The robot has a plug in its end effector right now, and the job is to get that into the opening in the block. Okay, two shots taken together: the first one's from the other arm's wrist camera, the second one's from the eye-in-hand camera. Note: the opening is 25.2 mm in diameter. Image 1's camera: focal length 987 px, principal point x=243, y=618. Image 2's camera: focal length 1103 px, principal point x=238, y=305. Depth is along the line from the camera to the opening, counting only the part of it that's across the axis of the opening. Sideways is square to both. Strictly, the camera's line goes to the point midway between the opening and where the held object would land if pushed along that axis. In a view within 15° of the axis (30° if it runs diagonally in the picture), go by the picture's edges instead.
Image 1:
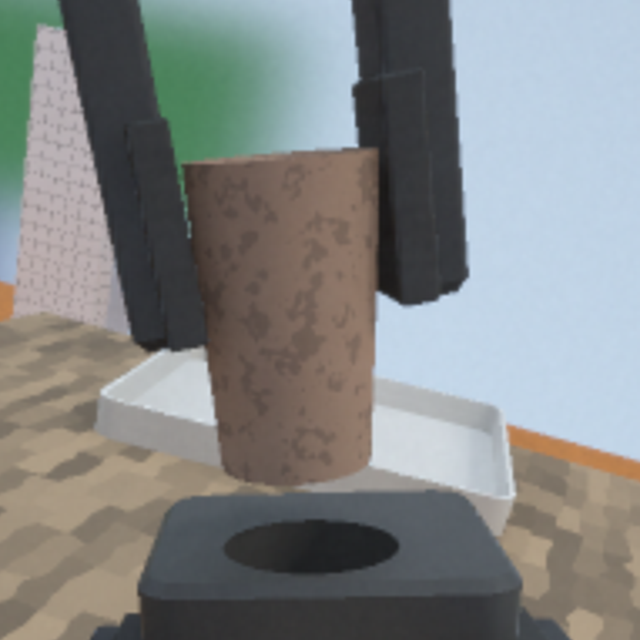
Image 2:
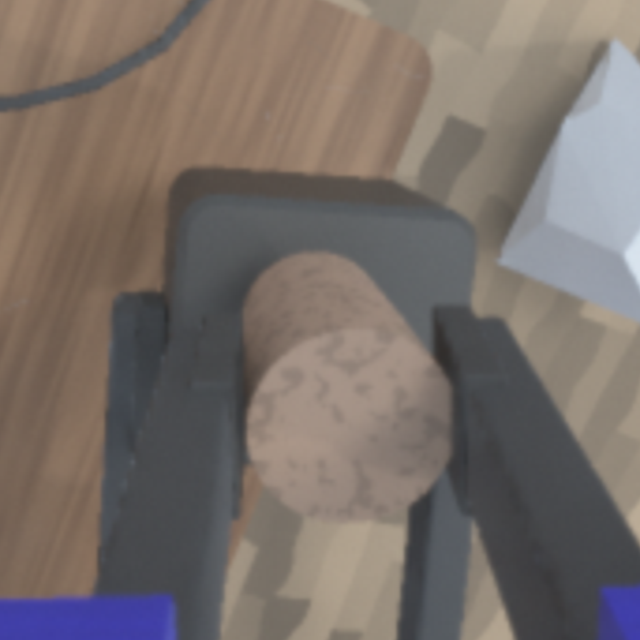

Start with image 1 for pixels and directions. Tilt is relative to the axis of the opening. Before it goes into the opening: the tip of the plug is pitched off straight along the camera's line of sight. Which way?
Away from the lens
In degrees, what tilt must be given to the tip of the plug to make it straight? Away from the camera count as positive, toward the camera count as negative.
-5°
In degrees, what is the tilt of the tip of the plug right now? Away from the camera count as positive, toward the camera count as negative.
+5°
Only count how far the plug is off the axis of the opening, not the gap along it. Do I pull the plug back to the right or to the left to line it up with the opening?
right
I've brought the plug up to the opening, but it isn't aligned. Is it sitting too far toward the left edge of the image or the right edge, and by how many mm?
The left edge, 2 mm
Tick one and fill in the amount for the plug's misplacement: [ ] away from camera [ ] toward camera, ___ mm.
Away from camera, 13 mm
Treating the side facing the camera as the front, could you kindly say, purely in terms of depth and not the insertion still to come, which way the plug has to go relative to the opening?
Toward the front
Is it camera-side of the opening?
No.
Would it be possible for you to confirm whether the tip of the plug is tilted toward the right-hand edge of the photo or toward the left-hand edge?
It is tilted toward the right-hand edge.
